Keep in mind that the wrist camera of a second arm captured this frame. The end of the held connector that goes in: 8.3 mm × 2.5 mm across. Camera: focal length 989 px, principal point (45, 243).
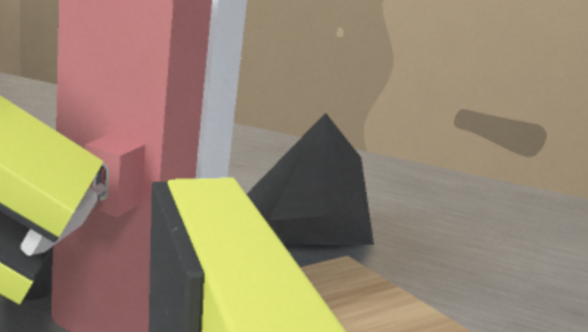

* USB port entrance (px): (100, 180)
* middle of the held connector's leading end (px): (97, 195)
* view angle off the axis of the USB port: 42 deg
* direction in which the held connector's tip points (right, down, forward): [0.55, -0.40, 0.73]
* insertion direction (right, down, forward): [0.64, -0.33, 0.69]
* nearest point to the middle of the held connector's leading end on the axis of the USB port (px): (92, 185)
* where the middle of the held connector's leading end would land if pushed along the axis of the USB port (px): (105, 191)
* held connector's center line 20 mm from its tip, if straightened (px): (48, 219)

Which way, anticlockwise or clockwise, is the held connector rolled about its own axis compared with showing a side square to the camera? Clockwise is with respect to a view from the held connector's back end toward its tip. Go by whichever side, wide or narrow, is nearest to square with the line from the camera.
anticlockwise

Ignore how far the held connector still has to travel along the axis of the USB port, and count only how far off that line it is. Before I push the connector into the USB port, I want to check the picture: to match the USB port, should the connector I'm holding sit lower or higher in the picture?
higher

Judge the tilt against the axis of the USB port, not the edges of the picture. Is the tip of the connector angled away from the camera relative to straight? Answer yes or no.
yes

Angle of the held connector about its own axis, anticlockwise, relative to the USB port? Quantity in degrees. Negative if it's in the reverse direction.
-28

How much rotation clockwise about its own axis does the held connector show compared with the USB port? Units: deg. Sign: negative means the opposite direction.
28
